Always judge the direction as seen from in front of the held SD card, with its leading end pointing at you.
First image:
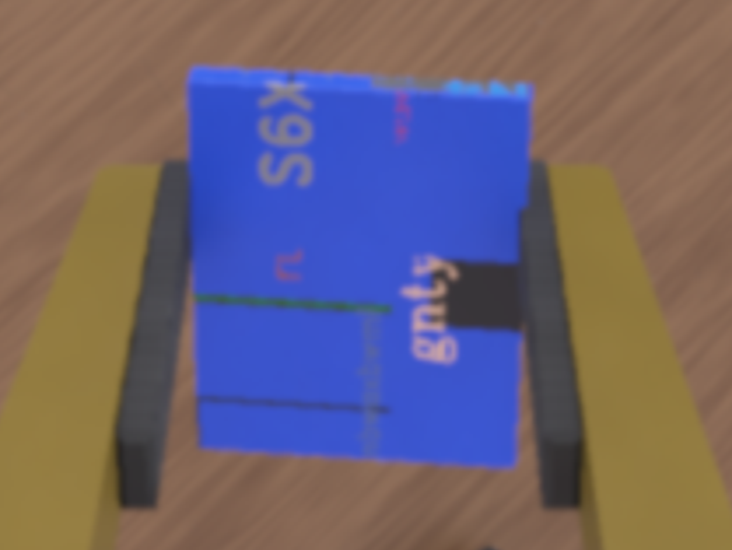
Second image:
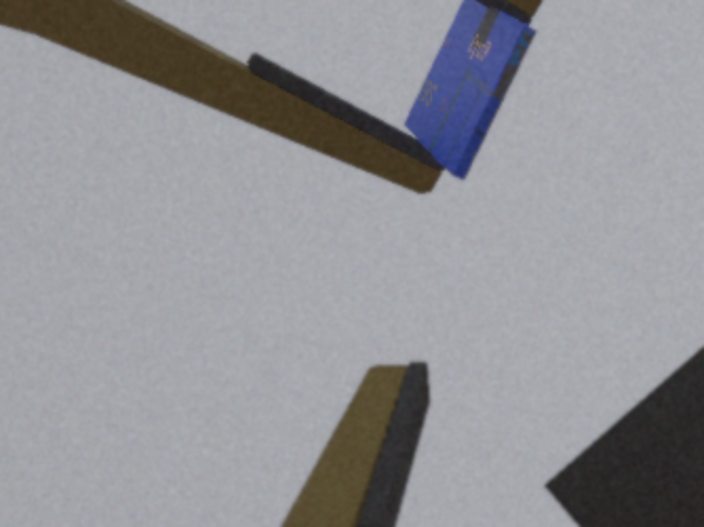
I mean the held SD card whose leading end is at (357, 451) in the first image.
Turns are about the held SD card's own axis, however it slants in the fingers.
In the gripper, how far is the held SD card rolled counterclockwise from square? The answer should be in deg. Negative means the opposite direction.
5
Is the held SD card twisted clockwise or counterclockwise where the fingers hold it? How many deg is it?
5 degrees counterclockwise
